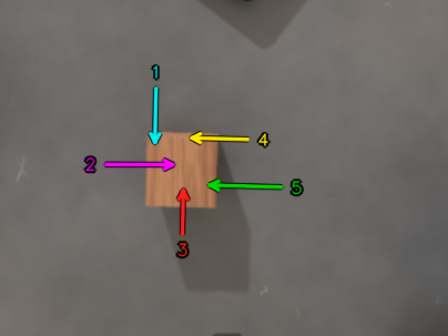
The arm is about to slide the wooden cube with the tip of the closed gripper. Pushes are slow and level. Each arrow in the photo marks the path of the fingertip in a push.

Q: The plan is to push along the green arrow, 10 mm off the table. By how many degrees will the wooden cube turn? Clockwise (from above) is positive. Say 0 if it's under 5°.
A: 16
